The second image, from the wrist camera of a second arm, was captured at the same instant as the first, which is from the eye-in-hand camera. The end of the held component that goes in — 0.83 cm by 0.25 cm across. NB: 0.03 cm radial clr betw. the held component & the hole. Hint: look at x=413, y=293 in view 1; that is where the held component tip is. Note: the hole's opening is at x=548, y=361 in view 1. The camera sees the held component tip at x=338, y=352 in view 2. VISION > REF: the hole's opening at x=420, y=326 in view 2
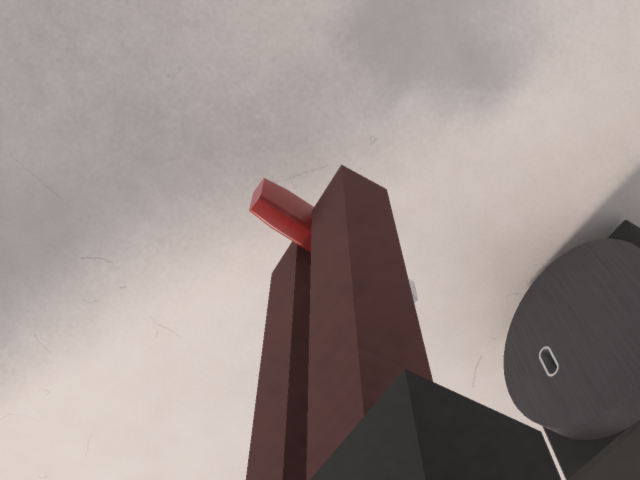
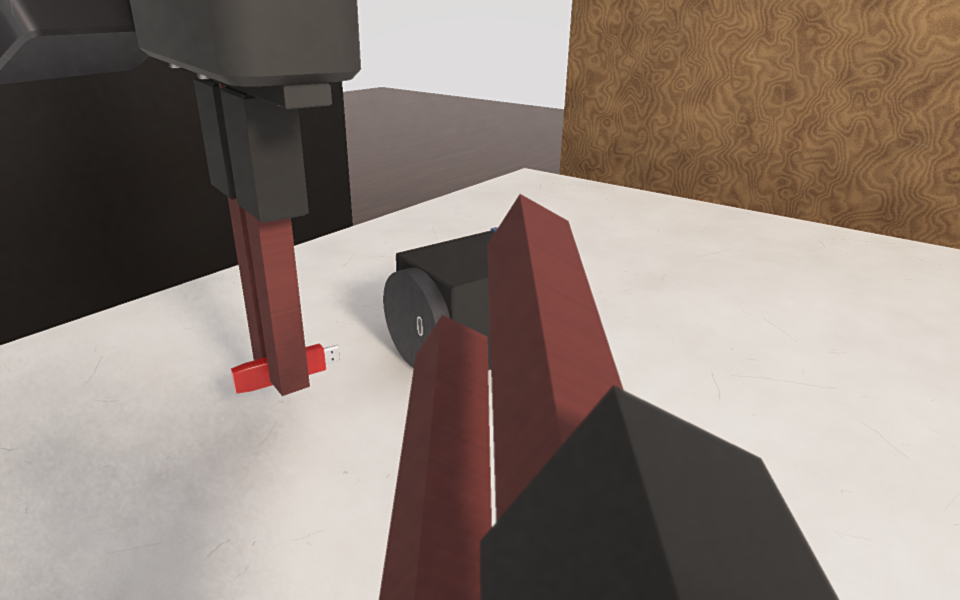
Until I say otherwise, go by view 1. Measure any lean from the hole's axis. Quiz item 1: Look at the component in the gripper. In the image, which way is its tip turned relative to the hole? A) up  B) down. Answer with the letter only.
B
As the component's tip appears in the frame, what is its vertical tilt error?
Tip tilted down
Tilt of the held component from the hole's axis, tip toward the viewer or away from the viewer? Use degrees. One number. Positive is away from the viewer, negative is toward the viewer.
2
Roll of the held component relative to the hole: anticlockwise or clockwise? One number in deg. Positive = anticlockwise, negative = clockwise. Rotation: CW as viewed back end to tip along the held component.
-1
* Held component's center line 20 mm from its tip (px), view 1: x=347, y=251
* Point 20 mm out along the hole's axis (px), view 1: x=488, y=330
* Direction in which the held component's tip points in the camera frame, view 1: [0.81, 0.51, 0.28]
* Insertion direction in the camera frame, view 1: [0.86, 0.44, 0.25]
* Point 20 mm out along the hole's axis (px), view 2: x=383, y=337
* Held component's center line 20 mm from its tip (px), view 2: x=294, y=364
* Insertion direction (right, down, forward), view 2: [0.80, -0.25, 0.55]
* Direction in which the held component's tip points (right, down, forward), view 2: [0.85, -0.22, 0.48]
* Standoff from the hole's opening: 43.0 mm
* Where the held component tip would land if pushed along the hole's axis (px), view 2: x=419, y=326
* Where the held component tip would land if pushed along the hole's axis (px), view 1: x=548, y=360
